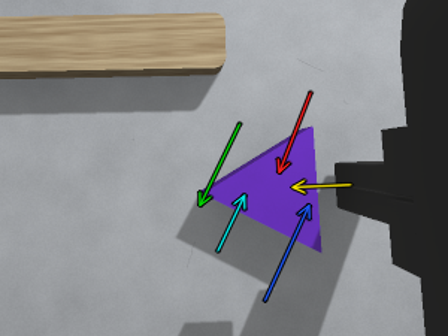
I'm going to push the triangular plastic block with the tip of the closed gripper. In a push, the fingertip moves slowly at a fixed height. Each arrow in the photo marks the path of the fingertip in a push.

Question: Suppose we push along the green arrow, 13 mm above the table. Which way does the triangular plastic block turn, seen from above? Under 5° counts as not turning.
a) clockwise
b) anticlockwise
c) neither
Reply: b
